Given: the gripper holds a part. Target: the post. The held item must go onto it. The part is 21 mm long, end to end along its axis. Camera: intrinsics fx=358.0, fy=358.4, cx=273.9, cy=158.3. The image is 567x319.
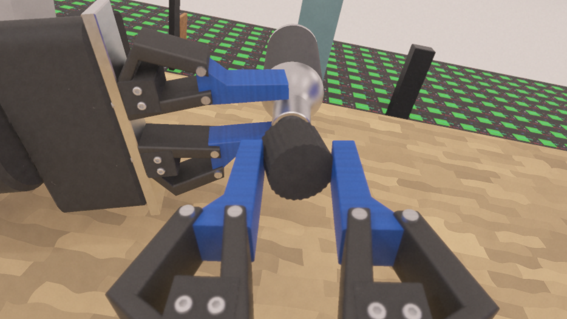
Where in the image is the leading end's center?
(289, 145)
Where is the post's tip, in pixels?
(291, 129)
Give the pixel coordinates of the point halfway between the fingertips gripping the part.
(297, 158)
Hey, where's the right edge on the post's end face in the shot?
(310, 129)
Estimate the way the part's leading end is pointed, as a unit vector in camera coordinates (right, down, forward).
[-0.19, -0.55, 0.81]
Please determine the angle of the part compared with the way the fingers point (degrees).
15°
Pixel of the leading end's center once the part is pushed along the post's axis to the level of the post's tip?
(290, 113)
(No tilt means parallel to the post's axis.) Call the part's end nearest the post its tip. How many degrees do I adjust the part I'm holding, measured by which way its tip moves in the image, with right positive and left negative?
14°
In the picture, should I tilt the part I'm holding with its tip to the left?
No
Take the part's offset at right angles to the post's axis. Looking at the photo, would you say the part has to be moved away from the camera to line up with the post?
Yes
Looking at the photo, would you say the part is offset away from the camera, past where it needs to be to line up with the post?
No
